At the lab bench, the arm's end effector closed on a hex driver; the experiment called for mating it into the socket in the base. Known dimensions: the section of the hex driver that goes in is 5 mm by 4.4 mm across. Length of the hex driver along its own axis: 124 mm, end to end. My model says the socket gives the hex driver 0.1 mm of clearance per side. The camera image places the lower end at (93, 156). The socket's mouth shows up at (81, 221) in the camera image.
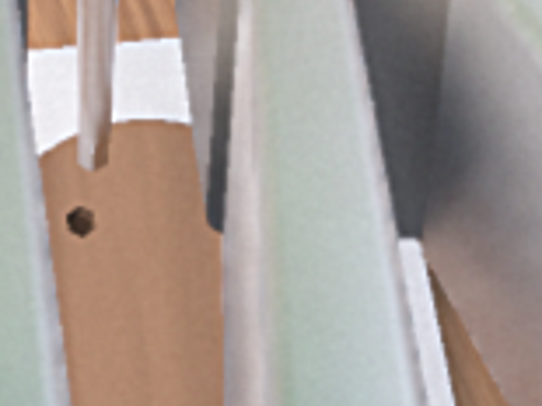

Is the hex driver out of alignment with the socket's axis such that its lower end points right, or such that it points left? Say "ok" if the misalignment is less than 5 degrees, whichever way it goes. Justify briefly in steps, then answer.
Lower end at (93, 156)
30 mm back along its center line: (95, 63)
If it were straight, that would be at (105, 93)
The difference has a component of 8.9 px left
At about 7.73 px/mm, that's 8.9 / 7.73 = 1.2 mm
Its back end leans asin(1.2 / 30) = 2° that way, so its lower end points right
Answer: ok
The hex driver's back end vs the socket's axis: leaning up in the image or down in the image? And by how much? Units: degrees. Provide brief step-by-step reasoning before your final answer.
Lower end at (93, 156)
30 mm back along its center line: (95, 63)
If it were straight, that would be at (105, 93)
The difference has a component of 31.3 px up in the image
At about 7.49 px/mm, that's 31.3 / 7.49 = 4.2 mm
Its back end leans asin(4.2 / 30) = 8° that way, so its lower end points down in the image
Answer: 8 degrees up
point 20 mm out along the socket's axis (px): (87, 190)
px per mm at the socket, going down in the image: 6.2
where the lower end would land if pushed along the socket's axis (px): (80, 217)
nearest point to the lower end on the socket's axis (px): (93, 161)
